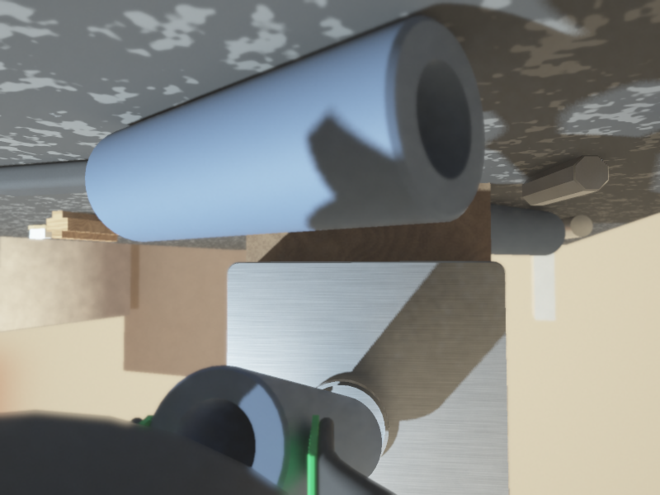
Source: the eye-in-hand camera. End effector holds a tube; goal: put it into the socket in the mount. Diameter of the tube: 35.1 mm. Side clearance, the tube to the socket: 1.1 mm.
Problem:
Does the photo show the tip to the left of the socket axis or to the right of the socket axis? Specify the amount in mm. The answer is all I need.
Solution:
0.2 mm right
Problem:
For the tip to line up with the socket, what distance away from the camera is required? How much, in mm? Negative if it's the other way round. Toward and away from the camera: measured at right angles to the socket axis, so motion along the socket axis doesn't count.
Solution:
0.1
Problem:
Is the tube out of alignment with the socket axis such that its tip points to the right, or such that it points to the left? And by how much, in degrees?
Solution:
15° right
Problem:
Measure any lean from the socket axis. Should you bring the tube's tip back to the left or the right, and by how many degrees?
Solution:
The left, 15°
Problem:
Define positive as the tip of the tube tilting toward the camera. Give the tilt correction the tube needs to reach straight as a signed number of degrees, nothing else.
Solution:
15
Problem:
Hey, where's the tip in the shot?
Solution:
(339, 440)
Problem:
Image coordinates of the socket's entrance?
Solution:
(341, 428)
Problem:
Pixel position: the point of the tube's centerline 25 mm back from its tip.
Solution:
(320, 441)
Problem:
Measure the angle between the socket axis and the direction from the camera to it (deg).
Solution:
19
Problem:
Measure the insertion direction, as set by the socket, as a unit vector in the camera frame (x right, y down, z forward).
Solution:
[0.11, 0.04, 0.99]
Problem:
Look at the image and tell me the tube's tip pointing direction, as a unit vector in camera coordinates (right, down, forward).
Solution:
[0.28, 0.34, 0.90]
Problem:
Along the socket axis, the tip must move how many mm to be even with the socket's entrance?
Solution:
15.0 mm
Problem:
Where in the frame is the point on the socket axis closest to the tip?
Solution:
(338, 440)
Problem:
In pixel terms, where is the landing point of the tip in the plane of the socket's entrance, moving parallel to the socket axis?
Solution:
(342, 428)
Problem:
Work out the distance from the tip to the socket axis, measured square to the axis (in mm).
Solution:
0.2
